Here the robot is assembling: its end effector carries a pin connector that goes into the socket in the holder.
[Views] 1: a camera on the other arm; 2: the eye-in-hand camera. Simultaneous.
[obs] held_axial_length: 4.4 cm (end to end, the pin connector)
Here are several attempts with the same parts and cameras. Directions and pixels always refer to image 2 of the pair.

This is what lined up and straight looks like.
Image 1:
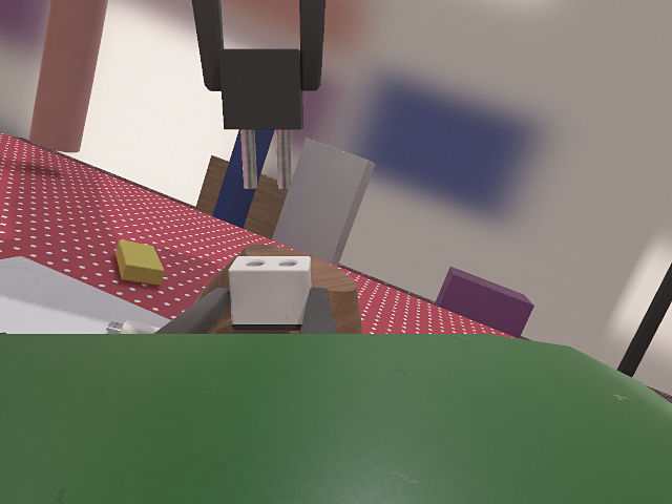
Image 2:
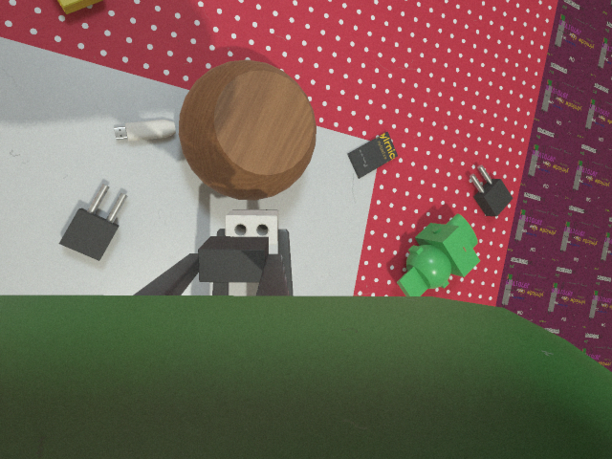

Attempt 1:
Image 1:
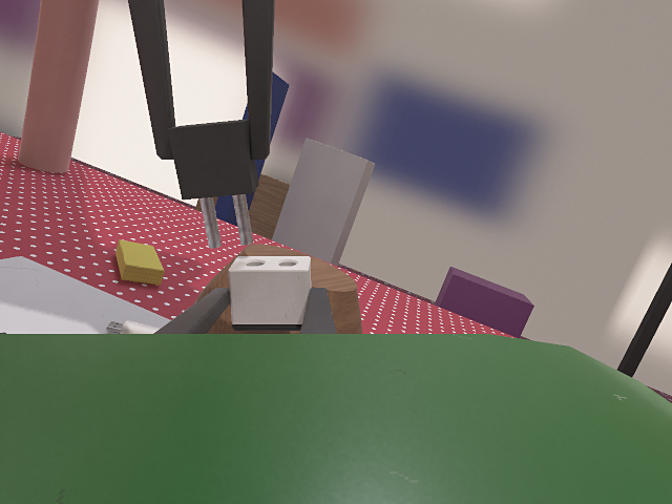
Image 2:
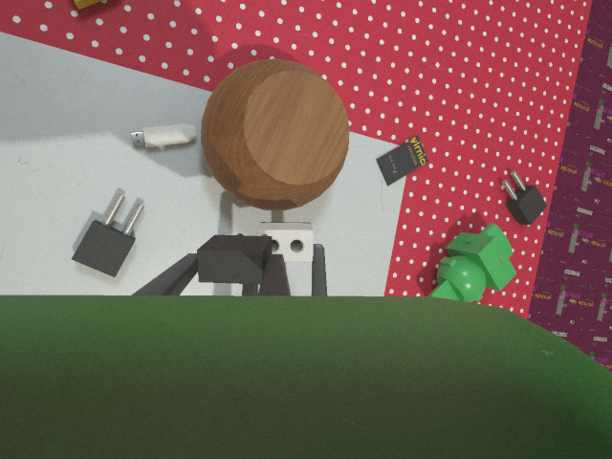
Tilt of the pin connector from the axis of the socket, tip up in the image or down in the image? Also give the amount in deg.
up, 2°
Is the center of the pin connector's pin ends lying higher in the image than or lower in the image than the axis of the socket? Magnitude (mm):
higher, 5.3 mm
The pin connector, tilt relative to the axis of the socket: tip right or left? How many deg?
right, 5°
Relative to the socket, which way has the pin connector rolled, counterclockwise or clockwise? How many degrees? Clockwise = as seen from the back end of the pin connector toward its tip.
0°
